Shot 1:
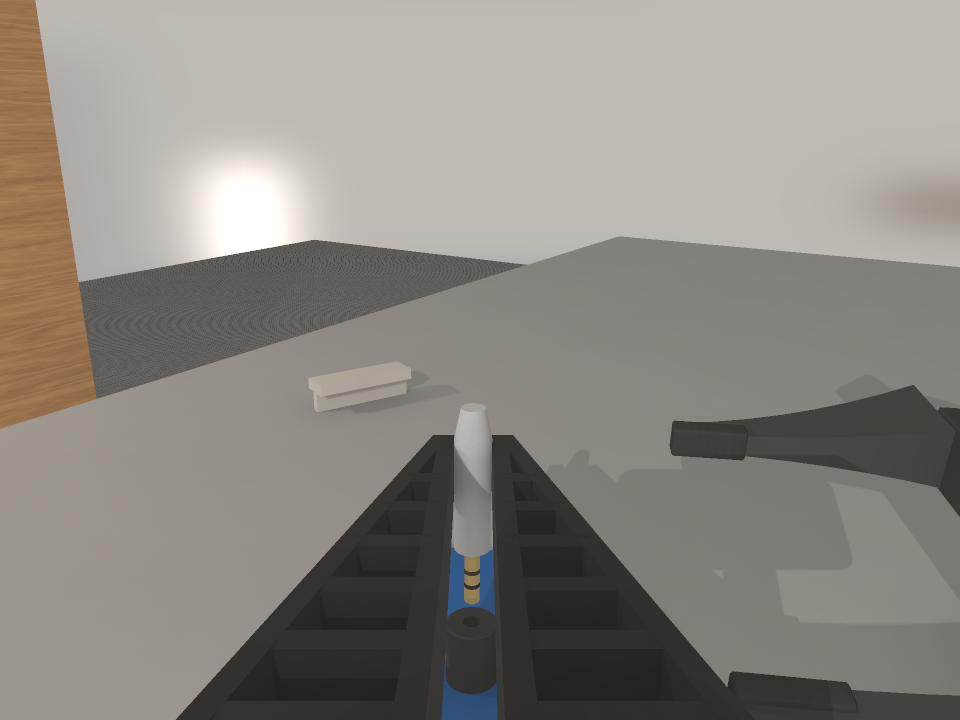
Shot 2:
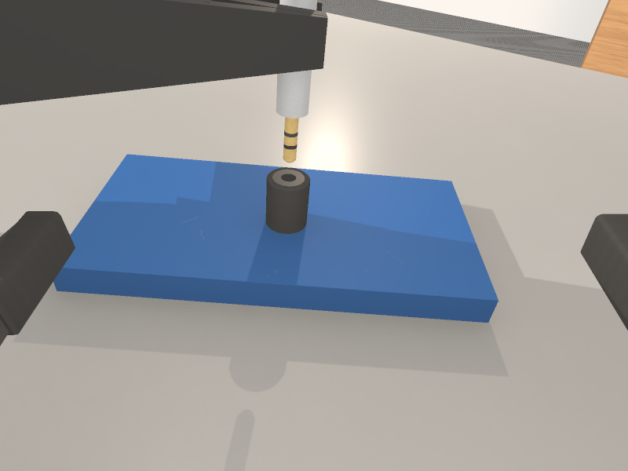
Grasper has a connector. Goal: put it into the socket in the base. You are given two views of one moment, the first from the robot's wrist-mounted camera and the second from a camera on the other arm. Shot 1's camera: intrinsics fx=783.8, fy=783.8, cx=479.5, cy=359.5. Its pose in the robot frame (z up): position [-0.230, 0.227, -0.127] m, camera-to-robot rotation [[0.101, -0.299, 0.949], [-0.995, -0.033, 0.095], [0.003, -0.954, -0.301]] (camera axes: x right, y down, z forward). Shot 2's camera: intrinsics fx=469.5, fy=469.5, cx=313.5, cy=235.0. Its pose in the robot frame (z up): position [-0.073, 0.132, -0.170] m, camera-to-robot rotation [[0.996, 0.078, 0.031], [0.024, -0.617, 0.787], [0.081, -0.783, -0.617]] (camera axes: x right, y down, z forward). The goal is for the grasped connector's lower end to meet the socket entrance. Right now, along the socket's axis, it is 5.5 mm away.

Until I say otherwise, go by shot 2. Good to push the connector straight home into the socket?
Yes. It's lined up and straight, so push it straight in.
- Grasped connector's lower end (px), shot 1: [471, 601]
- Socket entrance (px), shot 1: [471, 621]
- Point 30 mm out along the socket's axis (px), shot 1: [471, 504]
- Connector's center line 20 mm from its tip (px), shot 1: [472, 522]
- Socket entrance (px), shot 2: [288, 177]
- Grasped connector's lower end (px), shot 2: [289, 160]
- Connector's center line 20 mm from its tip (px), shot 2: [293, 88]
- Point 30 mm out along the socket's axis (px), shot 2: [294, 69]
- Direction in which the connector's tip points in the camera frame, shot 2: [-0.08, 0.78, 0.62]
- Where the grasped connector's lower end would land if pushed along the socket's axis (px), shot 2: [288, 177]
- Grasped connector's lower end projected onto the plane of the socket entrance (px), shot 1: [471, 621]
